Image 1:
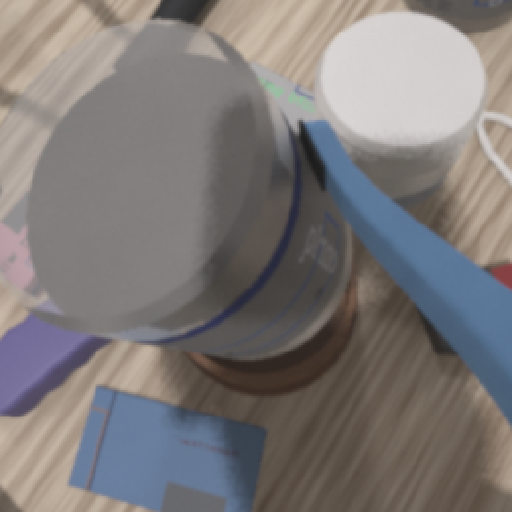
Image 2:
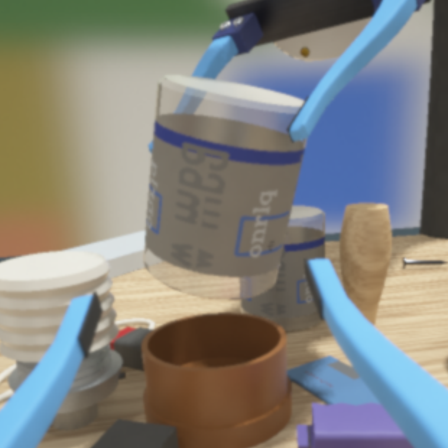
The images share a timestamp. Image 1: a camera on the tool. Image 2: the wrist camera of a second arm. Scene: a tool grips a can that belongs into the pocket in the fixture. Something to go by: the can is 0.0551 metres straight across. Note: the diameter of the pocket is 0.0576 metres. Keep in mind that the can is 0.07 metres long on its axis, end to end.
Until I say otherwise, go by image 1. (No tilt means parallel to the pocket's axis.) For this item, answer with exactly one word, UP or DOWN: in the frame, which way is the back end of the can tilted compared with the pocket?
DOWN
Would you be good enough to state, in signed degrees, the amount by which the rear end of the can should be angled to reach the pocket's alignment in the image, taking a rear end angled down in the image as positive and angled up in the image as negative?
-3°
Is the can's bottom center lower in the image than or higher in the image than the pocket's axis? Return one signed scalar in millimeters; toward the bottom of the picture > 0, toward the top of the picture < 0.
1
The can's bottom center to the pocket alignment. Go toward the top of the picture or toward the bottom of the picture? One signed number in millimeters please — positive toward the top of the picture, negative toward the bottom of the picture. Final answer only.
1
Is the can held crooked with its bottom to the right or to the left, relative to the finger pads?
Right
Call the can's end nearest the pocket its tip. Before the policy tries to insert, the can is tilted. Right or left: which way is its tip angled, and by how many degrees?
Right, 14 degrees
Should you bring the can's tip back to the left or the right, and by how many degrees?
The left, 14°
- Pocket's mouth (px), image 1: [256, 277]
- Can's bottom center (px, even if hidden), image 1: [249, 252]
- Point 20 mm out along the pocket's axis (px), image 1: [250, 260]
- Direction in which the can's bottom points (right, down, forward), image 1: [0.38, 0.33, 0.87]
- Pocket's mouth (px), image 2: [214, 337]
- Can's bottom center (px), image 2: [210, 270]
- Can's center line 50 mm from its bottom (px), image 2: [228, 148]
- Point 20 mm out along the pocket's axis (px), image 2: [211, 294]
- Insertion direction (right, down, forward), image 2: [0.03, 0.94, 0.34]
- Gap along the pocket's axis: 30 mm
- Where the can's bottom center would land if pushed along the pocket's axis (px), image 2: [214, 337]
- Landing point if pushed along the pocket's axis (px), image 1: [258, 279]
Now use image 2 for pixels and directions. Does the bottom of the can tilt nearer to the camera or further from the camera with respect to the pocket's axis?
Further
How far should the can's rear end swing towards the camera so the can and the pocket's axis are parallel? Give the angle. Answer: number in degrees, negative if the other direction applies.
-9
